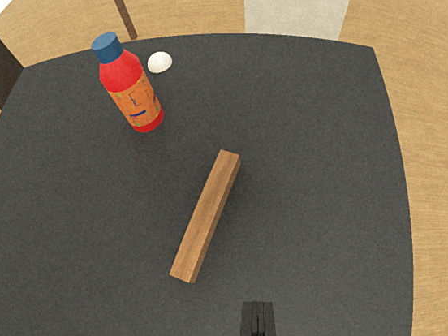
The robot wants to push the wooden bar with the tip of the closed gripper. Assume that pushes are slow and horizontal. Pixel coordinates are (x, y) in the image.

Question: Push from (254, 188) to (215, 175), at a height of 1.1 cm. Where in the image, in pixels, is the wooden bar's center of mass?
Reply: (206, 215)

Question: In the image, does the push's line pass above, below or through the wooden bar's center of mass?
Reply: Above it

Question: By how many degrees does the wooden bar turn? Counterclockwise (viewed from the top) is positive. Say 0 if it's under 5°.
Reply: 17
